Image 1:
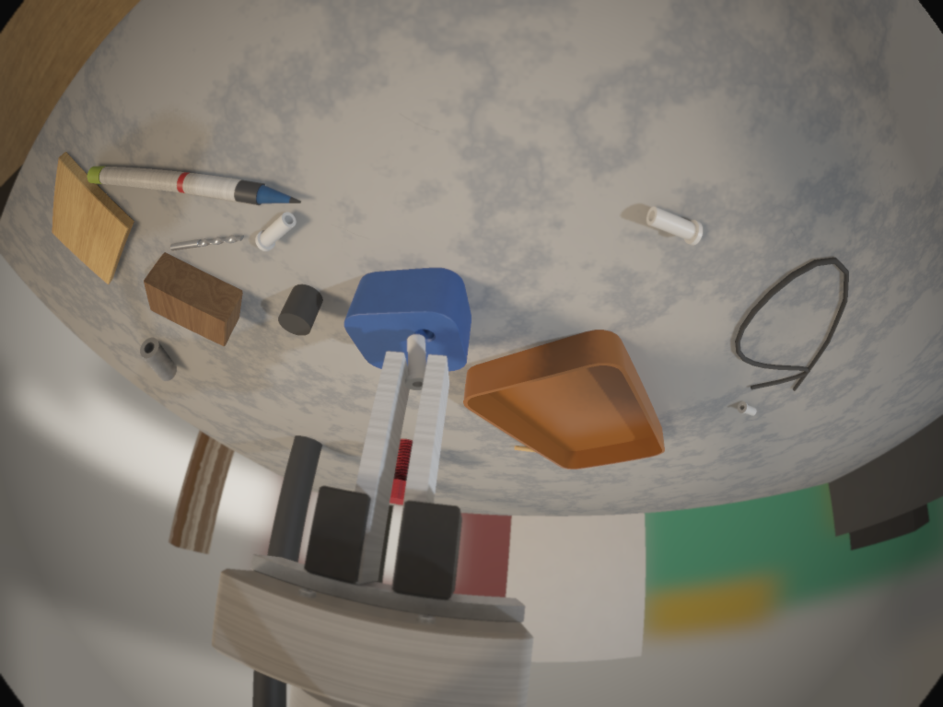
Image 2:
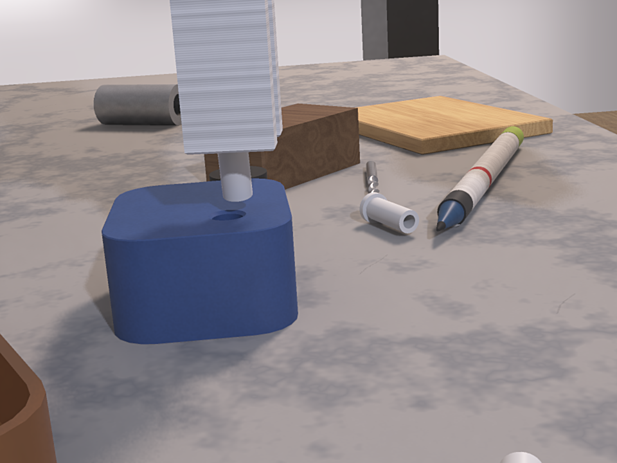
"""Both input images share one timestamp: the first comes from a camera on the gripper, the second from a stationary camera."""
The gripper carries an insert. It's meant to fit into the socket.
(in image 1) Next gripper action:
Tilt the insert's rear end 12 degrees left and 3 degrees away from the camera, pivoting on its leading end. Shift the insert 3.4 mm right and 2.0 mm away from the camera. Then slide it straight in.
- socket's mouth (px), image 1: [425, 335]
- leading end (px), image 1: [416, 339]
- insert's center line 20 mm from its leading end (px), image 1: [417, 380]
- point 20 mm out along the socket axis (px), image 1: [417, 374]
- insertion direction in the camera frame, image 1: [0.09, -0.83, 0.55]
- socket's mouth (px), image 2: [227, 215]
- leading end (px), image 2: [237, 194]
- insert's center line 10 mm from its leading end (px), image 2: [233, 158]
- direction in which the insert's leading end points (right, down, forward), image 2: [0.07, 0.87, 0.48]
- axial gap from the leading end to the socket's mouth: 4.4 mm
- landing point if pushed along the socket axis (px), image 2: [239, 211]
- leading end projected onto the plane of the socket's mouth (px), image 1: [418, 331]
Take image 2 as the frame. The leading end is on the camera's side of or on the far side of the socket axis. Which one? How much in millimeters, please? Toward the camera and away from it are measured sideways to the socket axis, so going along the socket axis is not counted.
far side, 2.4 mm
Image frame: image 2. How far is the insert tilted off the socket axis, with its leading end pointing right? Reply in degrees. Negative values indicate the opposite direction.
2
